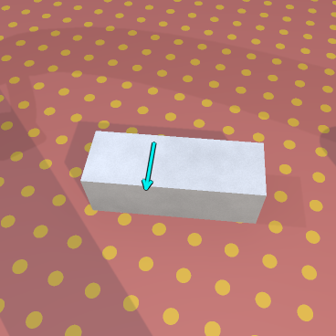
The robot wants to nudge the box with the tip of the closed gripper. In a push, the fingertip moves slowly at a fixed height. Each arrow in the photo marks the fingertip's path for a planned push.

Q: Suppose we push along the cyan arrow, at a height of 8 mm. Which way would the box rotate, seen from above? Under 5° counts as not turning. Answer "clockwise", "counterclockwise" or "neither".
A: counterclockwise

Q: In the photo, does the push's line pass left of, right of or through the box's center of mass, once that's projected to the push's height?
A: Left of it

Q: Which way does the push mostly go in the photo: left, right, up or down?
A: down

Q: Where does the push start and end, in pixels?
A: From (154, 143) to (146, 188)
